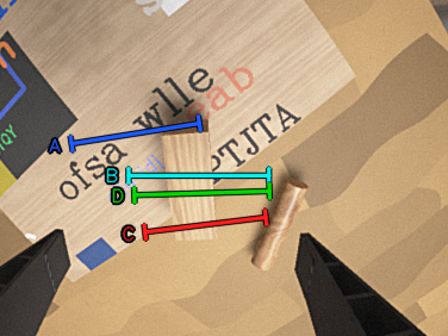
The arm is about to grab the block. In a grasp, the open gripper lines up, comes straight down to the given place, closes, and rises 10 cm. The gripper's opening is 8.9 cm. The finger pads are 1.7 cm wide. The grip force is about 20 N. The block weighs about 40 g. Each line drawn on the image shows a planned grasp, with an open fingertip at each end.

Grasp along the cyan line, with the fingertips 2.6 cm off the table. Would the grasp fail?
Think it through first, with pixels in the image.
Open fingertips: (128, 175) and (268, 175)
Way in: clear.
The fingers overlap it by 0.8 cm from their tips.
Width at the pads: 2.7 cm
Once gripped, the pads press on it head-on.
Weight: about 40 g
Center of mass: (191, 180), 0.7 cm horizontally from the middle of where it's gripped
The pads can hold that.
Answer: No.
